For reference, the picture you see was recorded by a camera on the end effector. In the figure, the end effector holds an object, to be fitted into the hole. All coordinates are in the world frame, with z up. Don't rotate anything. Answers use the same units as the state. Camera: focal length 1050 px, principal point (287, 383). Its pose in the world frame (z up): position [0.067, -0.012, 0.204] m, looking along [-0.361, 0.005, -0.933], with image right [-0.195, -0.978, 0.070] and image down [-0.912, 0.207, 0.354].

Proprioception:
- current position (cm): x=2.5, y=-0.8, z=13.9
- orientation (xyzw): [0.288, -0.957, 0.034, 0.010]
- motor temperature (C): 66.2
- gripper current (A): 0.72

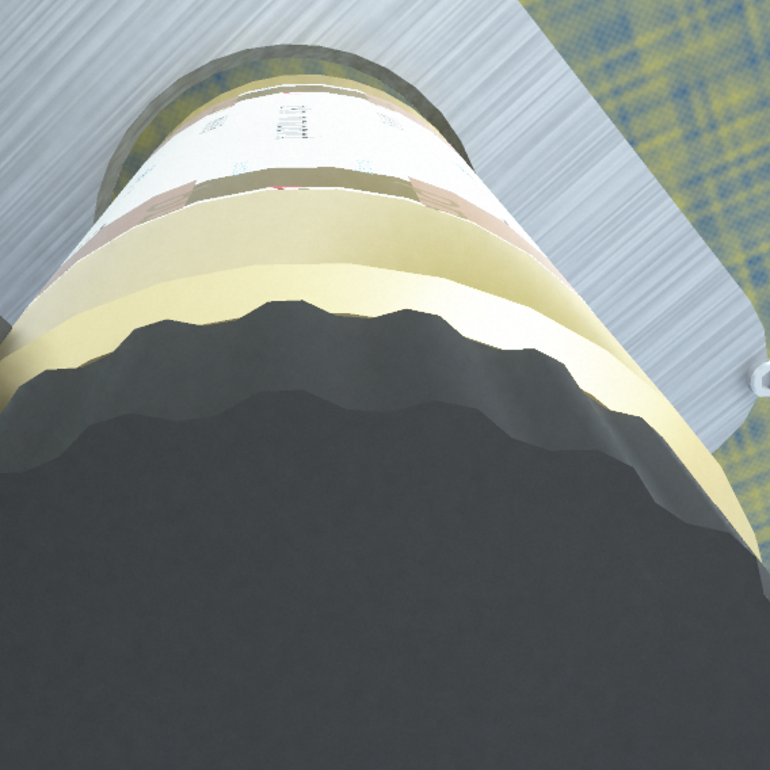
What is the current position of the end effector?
x=2.5, y=-0.8, z=13.9
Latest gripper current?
0.72 A
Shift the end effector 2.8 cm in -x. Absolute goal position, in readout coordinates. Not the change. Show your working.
Now at x=2.5, y=-0.8, z=13.9
Move by x=-2.8, y=0.0, z=0.0
x: 2.5 - 2.8 = -0.3
y: -0.8 + 0.0 = -0.8
z: 13.9 + 0.0 = 13.9
Answer: x=-0.3, y=-0.8, z=13.9
